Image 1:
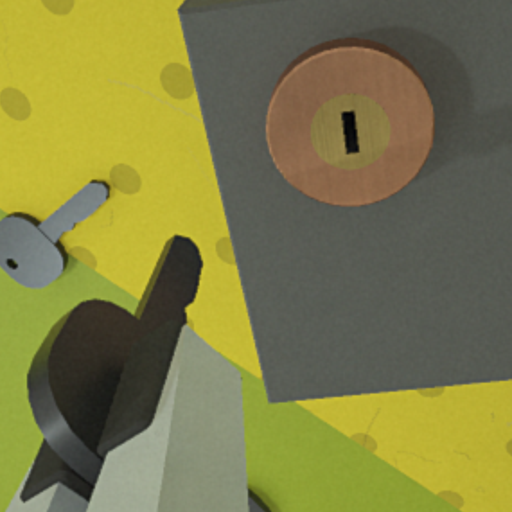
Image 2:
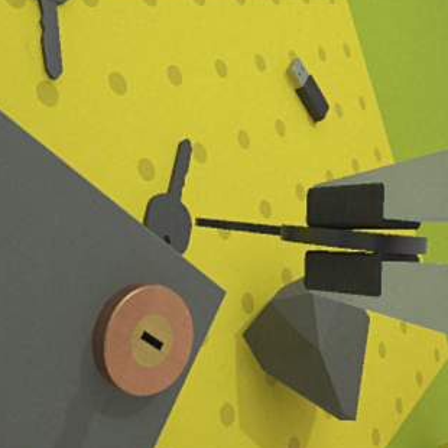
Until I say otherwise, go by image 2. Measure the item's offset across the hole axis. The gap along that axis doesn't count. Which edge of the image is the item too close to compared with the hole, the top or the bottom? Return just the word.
top
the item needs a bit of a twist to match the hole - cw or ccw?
cw
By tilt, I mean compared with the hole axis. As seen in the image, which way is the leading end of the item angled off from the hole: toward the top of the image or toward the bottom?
top
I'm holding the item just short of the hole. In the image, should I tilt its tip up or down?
Down
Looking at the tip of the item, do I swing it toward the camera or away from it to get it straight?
Away
